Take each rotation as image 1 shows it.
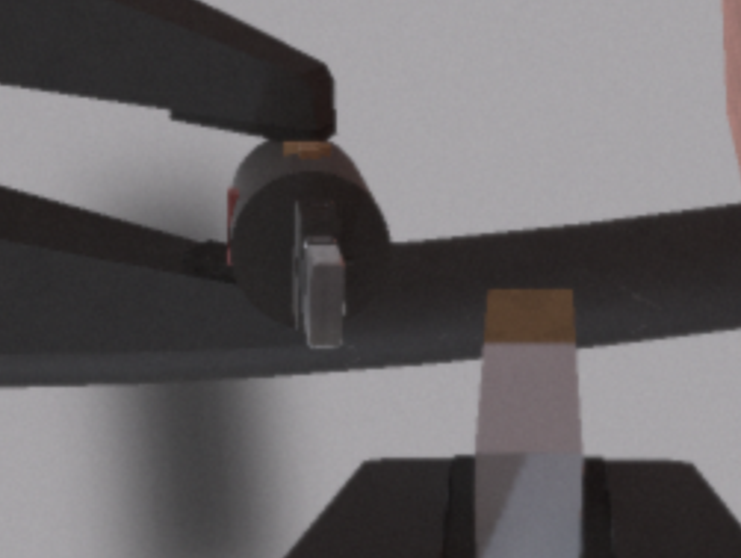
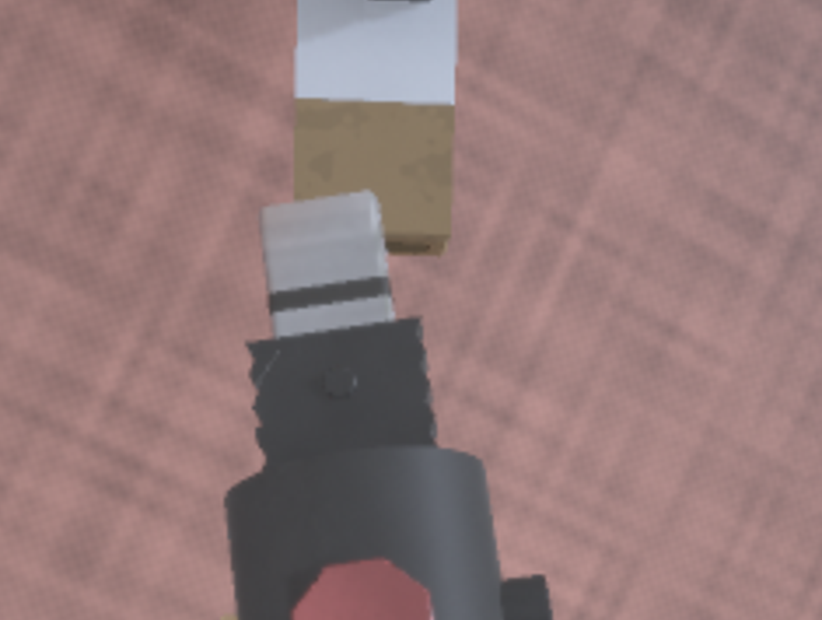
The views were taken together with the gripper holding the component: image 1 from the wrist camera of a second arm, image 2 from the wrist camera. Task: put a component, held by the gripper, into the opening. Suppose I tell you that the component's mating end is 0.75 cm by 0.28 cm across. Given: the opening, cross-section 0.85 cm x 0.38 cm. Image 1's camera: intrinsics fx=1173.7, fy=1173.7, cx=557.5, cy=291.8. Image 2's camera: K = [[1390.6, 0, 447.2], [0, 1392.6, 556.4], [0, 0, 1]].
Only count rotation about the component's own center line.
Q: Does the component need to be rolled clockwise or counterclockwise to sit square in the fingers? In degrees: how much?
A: 4° counterclockwise
